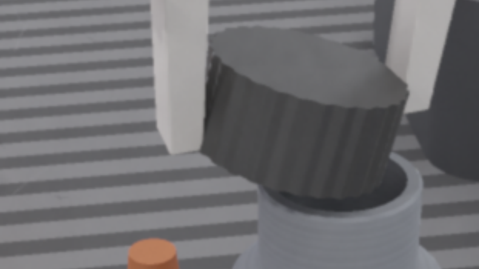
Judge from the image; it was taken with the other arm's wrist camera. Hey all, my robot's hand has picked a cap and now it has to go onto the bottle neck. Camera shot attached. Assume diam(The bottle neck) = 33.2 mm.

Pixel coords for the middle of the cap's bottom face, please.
(285, 151)
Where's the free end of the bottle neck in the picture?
(339, 178)
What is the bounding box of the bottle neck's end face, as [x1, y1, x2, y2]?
[260, 141, 419, 218]
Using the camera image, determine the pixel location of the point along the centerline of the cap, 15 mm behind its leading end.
(305, 82)
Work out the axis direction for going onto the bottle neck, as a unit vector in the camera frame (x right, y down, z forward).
[0.02, 0.85, 0.53]
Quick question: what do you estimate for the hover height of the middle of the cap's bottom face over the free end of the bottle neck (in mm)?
6.9 mm
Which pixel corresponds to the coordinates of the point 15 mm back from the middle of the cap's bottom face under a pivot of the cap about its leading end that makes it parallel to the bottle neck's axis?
(286, 82)
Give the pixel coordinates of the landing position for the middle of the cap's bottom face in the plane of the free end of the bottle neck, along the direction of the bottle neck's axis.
(285, 181)
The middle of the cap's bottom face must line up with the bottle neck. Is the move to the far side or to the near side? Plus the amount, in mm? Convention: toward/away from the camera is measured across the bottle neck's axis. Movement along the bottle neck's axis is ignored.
far side, 1.9 mm
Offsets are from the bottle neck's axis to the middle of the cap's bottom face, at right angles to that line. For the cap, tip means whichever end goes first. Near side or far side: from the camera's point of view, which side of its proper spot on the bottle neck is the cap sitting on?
Near side
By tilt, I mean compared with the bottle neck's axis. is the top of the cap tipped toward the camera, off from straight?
no
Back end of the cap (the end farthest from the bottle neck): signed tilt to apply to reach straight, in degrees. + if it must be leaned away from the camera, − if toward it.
-5°
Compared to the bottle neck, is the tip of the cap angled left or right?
Left.
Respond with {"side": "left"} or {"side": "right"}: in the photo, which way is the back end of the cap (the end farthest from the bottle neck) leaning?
{"side": "right"}
